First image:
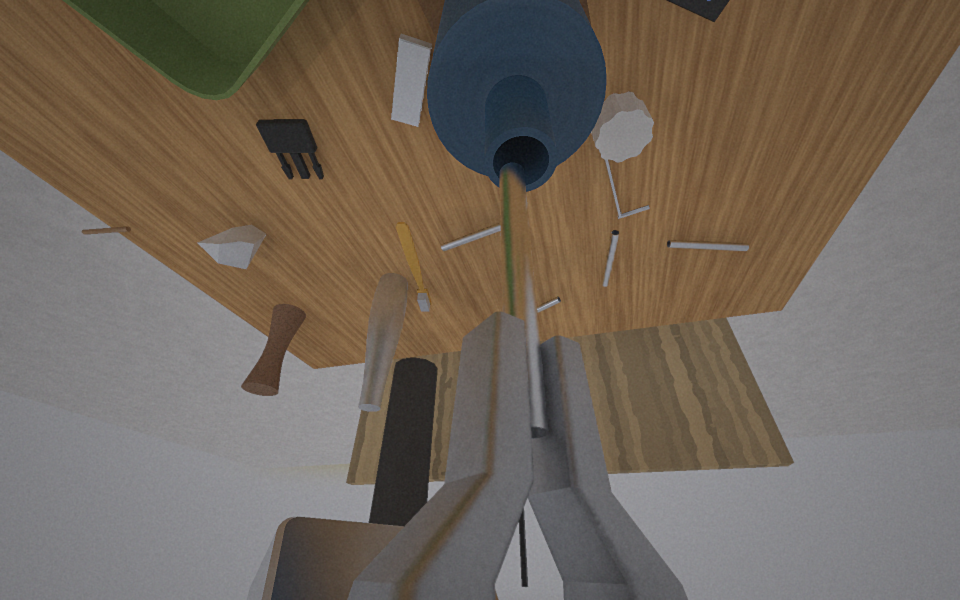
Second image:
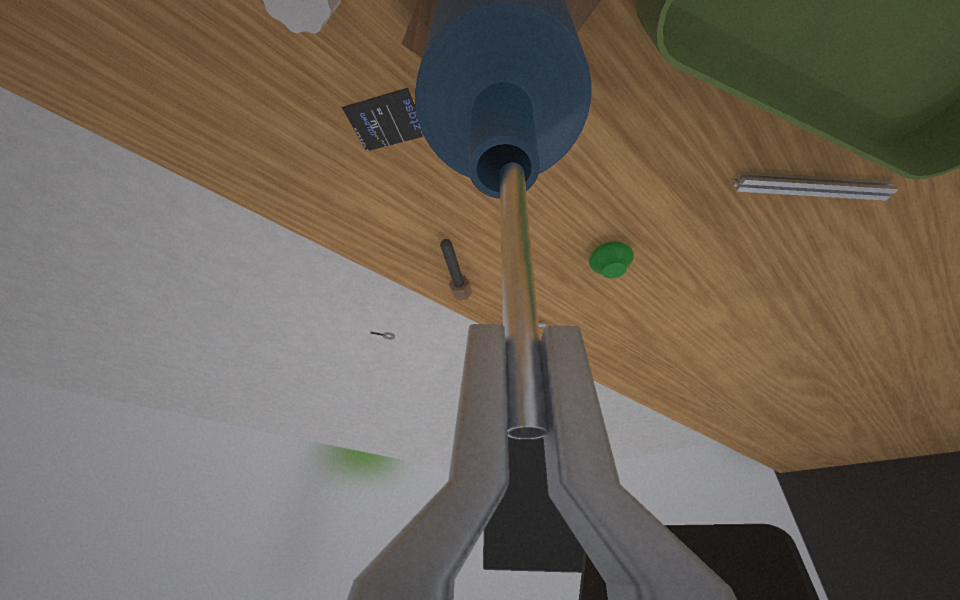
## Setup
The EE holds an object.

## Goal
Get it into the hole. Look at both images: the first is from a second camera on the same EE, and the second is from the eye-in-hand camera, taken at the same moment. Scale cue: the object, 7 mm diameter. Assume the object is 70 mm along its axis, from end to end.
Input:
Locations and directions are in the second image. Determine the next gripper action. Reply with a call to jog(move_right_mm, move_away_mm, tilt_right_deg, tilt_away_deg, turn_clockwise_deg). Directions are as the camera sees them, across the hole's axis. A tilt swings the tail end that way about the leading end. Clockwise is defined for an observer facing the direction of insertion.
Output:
jog(-2.2, 1.7, 0, 0, 0)
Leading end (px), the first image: (511, 173)
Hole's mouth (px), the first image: (520, 162)
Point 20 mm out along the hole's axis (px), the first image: (525, 208)
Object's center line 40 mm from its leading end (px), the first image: (518, 287)
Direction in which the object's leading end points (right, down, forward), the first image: [0.02, -0.80, 0.59]
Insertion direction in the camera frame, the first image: [0.01, -0.80, 0.60]
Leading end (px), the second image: (511, 173)
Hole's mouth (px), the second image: (503, 169)
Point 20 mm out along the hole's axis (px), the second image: (505, 216)
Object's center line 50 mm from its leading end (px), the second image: (520, 327)
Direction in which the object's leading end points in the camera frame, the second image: [0.02, -0.80, 0.59]
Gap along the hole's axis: 4.6 mm
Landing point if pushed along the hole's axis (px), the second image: (511, 164)
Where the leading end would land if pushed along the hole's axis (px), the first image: (511, 164)
